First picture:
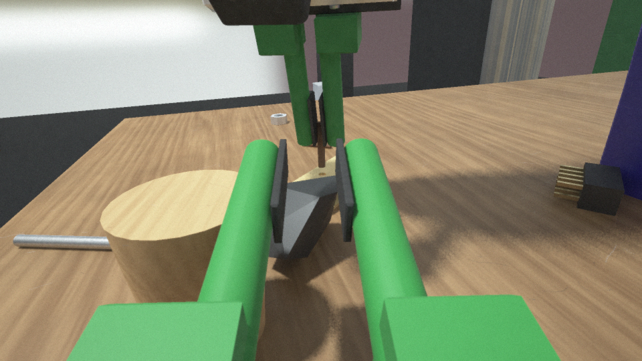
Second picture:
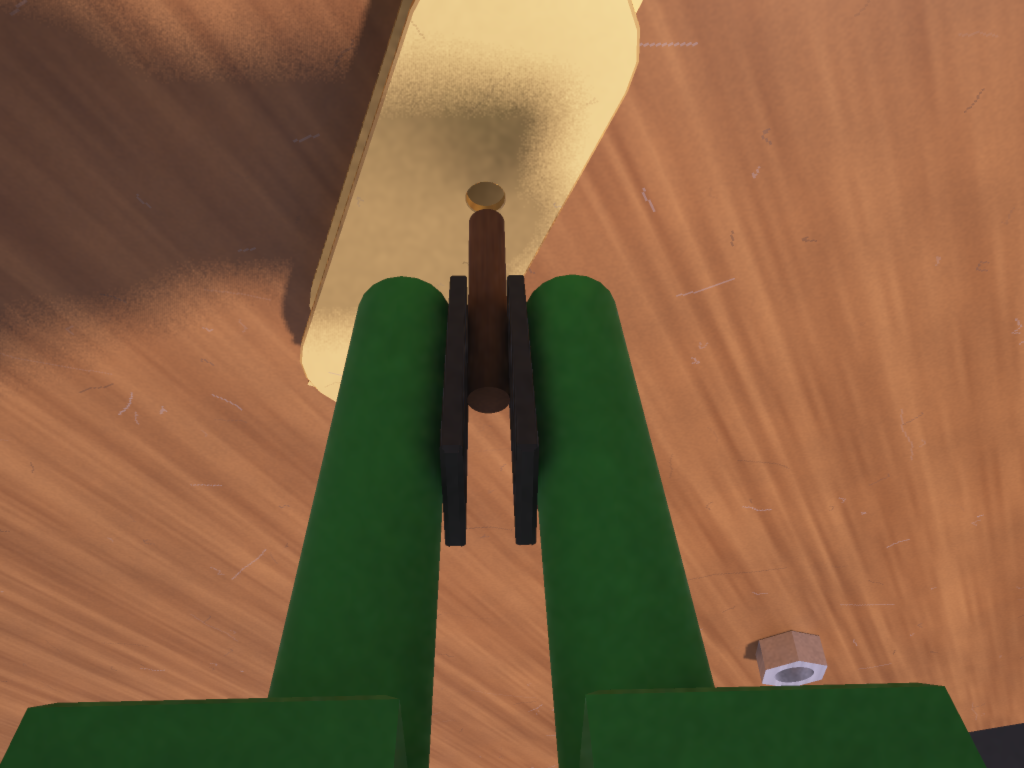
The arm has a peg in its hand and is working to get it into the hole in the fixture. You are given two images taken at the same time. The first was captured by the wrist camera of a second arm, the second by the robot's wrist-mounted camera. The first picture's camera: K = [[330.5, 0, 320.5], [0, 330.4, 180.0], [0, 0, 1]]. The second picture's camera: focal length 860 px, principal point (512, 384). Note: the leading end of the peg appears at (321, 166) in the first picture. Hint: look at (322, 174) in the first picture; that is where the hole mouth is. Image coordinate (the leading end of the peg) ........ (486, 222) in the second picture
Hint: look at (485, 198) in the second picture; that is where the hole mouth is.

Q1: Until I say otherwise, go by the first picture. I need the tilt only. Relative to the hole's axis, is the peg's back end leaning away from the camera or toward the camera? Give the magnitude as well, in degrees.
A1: away, 1 degree
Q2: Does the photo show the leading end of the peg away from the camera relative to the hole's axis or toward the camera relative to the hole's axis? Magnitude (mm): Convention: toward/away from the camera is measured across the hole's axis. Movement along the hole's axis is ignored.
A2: toward, 0.2 mm
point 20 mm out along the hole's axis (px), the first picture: (321, 147)
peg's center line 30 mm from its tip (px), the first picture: (320, 124)
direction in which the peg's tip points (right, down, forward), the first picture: [0.04, 0.92, 0.40]
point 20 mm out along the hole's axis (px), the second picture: (486, 294)
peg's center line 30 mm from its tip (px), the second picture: (488, 390)
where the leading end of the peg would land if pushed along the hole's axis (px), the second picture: (486, 197)
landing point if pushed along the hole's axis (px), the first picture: (322, 174)
